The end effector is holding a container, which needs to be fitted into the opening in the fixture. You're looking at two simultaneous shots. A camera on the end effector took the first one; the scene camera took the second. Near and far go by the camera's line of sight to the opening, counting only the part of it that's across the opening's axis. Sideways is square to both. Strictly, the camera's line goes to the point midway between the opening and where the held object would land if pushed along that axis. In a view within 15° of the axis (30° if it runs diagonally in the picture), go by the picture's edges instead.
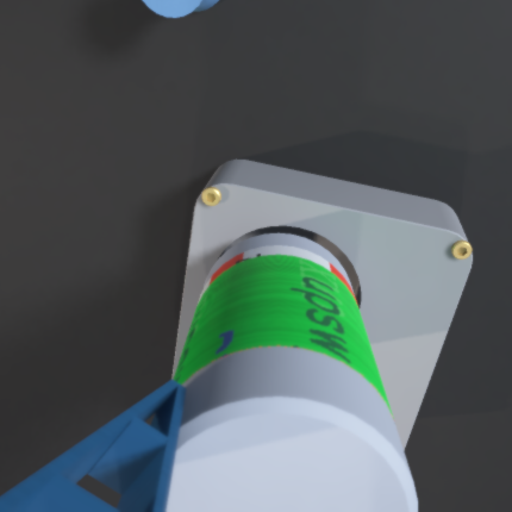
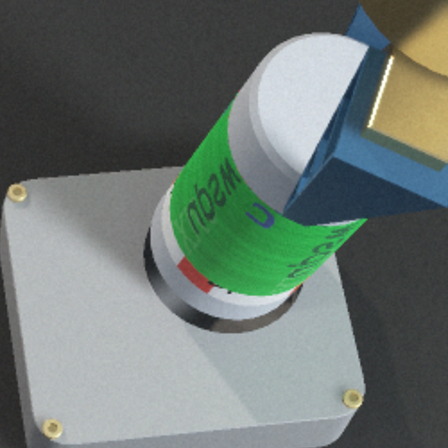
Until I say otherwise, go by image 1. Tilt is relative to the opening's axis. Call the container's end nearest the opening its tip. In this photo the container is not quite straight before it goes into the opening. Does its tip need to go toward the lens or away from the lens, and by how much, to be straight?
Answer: Toward the lens, 8°
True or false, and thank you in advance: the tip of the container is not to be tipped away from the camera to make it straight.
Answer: True
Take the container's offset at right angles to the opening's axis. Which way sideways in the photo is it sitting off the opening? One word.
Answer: left
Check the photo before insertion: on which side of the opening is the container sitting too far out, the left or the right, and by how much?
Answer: The left, 1.8 mm
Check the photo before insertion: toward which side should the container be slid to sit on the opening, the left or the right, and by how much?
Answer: The right, 1.8 mm
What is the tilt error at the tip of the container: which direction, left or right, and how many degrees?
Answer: Left, 5°
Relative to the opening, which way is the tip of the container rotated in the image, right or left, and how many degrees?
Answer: Left, 5 degrees
